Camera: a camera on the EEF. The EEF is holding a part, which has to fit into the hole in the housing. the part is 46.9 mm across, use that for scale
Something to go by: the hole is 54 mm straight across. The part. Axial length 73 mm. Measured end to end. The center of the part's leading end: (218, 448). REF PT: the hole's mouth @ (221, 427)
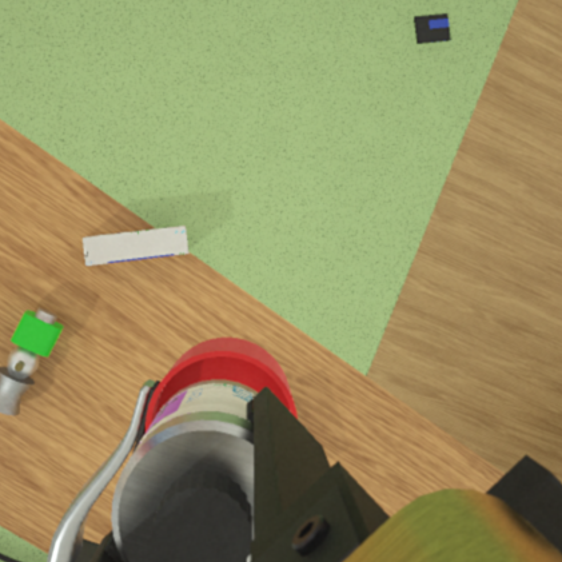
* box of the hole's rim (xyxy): [151, 356, 292, 498]
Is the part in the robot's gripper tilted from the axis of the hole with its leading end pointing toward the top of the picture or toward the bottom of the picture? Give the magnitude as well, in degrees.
0°
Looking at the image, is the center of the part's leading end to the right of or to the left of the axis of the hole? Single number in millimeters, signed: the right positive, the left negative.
0.0
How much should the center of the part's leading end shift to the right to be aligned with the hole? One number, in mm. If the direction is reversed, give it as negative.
0.0
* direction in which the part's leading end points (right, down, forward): [0.01, 0.03, 1.00]
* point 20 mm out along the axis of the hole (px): (219, 442)
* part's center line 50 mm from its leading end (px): (208, 502)
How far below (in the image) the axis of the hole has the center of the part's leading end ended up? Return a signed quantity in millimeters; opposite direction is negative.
0.0
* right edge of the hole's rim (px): (292, 427)
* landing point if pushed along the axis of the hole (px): (221, 427)
